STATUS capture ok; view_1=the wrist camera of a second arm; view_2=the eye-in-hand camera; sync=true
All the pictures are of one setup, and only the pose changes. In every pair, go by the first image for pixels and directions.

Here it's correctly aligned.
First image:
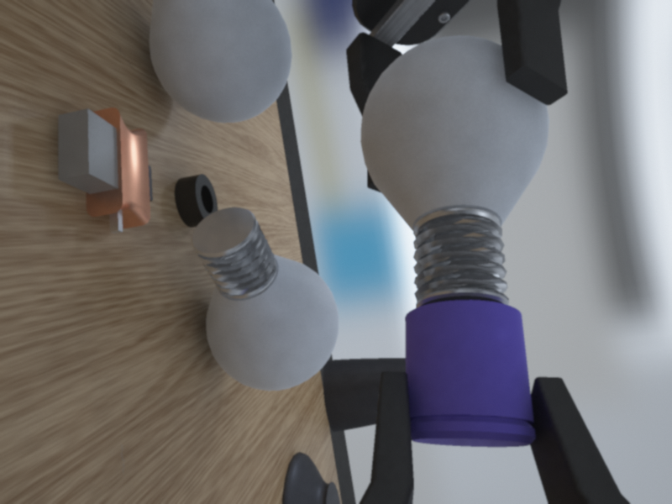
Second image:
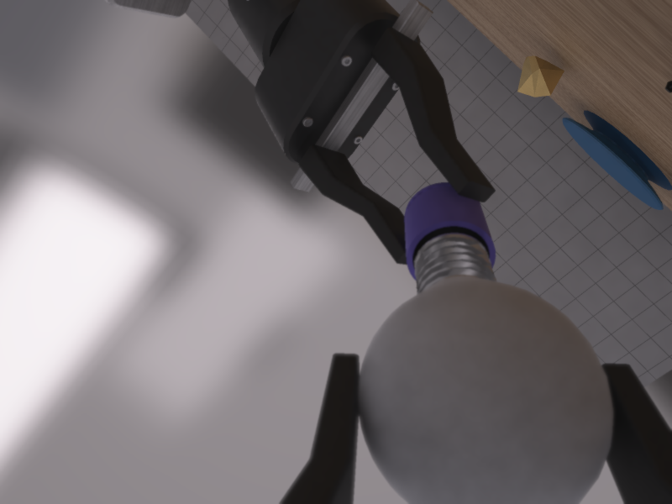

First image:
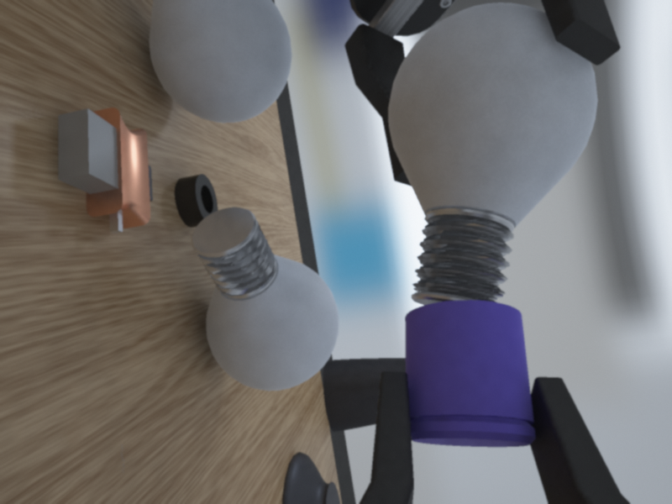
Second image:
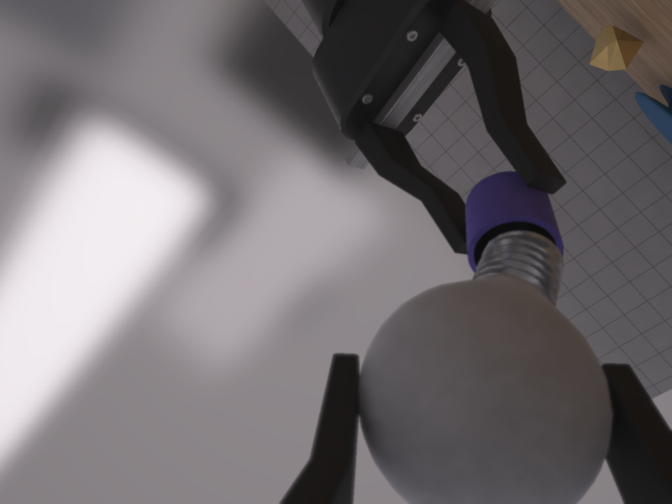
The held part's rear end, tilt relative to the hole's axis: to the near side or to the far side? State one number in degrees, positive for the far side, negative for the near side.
-12
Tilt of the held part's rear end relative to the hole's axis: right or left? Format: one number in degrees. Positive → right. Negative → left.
12
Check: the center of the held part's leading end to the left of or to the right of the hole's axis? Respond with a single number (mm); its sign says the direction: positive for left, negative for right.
2
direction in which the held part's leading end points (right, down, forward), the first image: [-0.20, 0.97, -0.17]
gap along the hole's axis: 4 mm

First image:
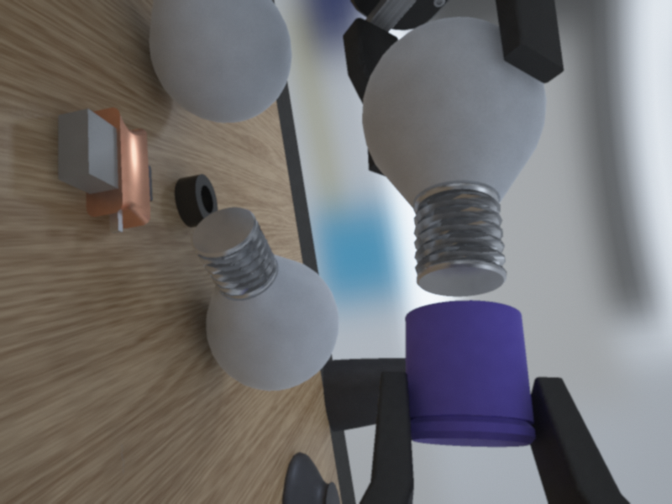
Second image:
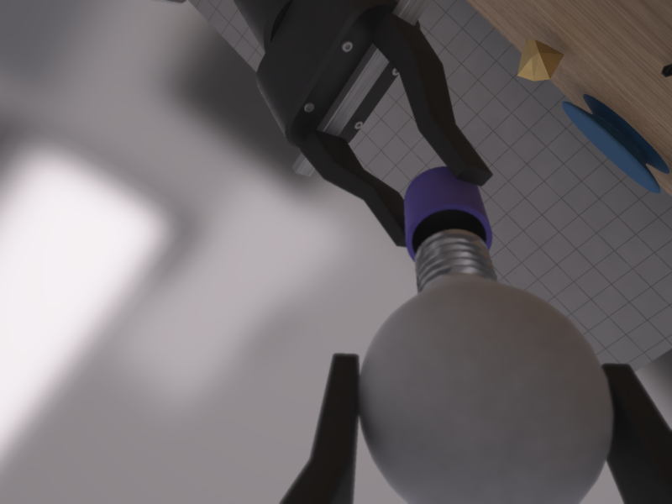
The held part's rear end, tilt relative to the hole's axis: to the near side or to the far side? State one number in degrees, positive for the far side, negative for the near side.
0
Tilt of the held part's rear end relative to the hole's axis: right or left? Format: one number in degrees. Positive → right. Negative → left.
0
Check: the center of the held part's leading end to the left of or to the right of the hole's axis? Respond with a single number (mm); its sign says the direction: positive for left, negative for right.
0
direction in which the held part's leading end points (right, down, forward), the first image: [-0.05, 0.91, -0.41]
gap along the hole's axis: 11 mm

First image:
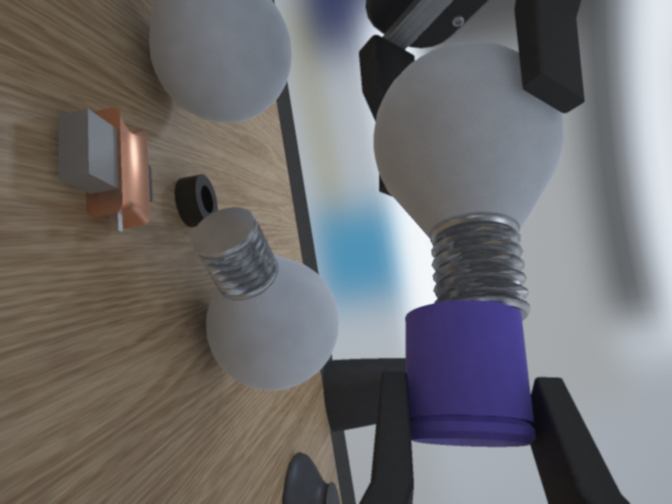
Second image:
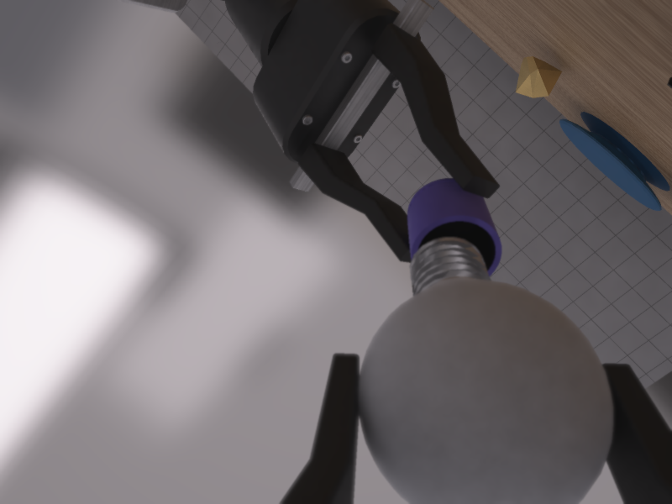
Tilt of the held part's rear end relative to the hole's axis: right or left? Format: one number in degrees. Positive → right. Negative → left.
-1
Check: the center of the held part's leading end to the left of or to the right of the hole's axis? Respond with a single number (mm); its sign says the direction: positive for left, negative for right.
-5
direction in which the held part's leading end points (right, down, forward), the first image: [-0.03, 0.91, -0.42]
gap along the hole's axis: 0 mm
